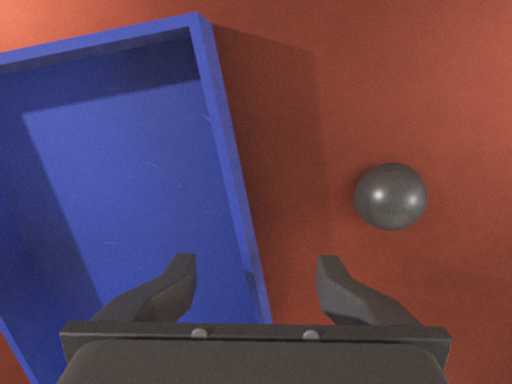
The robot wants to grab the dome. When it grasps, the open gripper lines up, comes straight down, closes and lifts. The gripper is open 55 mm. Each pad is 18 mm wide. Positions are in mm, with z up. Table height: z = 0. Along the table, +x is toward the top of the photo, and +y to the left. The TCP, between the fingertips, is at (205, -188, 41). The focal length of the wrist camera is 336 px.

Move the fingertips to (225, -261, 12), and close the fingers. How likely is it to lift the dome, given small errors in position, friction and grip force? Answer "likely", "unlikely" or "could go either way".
could go either way

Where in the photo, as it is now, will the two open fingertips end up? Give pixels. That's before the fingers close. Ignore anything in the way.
(343, 205) and (450, 207)

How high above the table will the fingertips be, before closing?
12 mm

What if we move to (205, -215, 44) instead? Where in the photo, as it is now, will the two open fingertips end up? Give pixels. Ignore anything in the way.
(253, 273) and (375, 275)

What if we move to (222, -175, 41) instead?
(162, 237) and (287, 239)

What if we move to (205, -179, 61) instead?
(164, 297) and (300, 299)

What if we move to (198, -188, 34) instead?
(200, 273) and (313, 275)

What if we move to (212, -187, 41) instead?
(193, 256) and (315, 258)

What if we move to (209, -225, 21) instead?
(275, 240) and (383, 241)

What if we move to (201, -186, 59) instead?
(184, 302) and (317, 304)
